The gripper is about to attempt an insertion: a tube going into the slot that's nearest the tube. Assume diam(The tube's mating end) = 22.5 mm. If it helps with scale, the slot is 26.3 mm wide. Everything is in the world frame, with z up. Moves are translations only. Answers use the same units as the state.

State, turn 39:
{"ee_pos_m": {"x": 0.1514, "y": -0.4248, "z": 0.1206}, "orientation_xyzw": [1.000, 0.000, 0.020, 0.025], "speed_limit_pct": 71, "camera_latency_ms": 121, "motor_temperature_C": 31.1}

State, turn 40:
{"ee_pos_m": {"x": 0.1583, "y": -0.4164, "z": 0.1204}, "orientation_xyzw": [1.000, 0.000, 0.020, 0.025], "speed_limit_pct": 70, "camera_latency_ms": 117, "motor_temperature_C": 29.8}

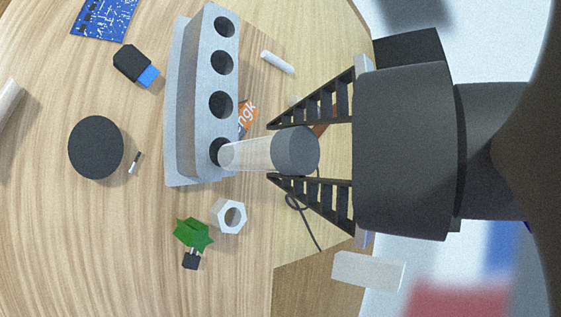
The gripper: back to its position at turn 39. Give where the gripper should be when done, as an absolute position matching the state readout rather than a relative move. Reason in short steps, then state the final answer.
Now at {"x": 0.1583, "y": -0.4164, "z": 0.1204}
Move by {"x": -0.0069, "y": -0.0084, "z": 0.0002}
x: 0.1583 - 0.0069 = 0.1514
y: -0.4164 - 0.0084 = -0.4248
z: 0.1204 + 0.0002 = 0.1206
So: {"x": 0.1514, "y": -0.4248, "z": 0.1206}
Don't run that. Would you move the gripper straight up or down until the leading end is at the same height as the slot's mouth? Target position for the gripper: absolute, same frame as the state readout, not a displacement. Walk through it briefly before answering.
Now at {"x": 0.1583, "y": -0.4164, "z": 0.1204}
Move by {"x": 0.0000, "y": 0.0000, "z": -0.0090}
x: 0.1583 + 0.0000 = 0.1583
y: -0.4164 + 0.0000 = -0.4164
z: 0.1204 - 0.0090 = 0.1114
So: {"x": 0.1583, "y": -0.4164, "z": 0.1114}
